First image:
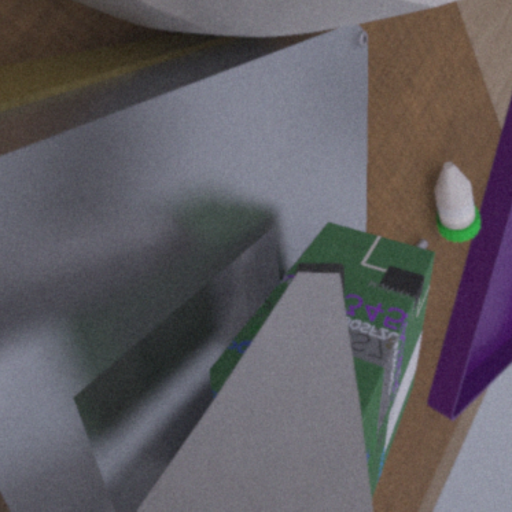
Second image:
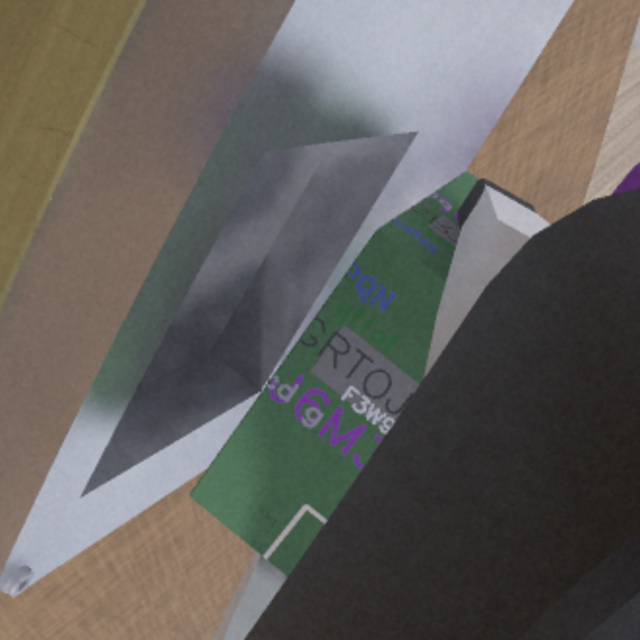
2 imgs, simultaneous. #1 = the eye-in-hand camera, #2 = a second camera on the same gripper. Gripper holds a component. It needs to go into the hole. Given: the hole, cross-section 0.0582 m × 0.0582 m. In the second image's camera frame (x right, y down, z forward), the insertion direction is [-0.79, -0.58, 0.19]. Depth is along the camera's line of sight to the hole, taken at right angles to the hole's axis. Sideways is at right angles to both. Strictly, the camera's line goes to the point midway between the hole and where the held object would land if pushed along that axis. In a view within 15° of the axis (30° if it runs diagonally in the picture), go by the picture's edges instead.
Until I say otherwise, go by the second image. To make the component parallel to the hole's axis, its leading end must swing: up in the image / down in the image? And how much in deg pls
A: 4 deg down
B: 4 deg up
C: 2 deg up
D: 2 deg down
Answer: D
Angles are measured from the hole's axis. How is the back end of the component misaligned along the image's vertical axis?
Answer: Tilted down
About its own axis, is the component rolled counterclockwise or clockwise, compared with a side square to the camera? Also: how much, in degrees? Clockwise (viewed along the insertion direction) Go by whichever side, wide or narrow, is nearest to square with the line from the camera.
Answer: counterclockwise, 25 deg
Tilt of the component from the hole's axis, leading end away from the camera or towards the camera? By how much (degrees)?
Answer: towards, 6 deg
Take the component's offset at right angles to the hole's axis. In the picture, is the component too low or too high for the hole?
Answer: It's too high in the picture.
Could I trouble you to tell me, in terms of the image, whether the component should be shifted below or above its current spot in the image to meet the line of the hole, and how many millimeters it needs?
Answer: Below, 4.4 mm
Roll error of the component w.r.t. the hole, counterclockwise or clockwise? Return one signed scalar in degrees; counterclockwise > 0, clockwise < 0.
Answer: 1
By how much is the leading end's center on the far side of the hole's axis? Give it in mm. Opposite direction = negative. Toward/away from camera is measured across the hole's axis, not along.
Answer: 15.4
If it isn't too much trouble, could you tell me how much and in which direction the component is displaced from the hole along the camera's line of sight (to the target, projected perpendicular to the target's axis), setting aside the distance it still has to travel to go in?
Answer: 15.4 mm away from the camera
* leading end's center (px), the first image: (281, 360)
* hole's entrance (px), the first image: (213, 388)
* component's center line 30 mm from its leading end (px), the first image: (389, 400)
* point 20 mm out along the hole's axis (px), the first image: (283, 420)
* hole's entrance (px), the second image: (262, 298)
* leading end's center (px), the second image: (337, 320)
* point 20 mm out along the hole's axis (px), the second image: (365, 377)
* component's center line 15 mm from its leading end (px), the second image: (408, 377)
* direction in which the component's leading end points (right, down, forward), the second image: [-0.78, -0.62, 0.09]
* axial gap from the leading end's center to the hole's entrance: 8.3 mm
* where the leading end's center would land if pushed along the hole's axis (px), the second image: (298, 291)
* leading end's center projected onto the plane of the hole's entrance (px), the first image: (254, 349)
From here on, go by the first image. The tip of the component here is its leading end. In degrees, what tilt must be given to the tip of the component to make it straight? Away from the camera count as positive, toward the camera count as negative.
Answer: +6°
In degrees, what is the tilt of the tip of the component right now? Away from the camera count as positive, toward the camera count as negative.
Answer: -6°
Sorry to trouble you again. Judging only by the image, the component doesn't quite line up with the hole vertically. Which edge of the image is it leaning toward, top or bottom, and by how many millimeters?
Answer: Top, 11.9 mm
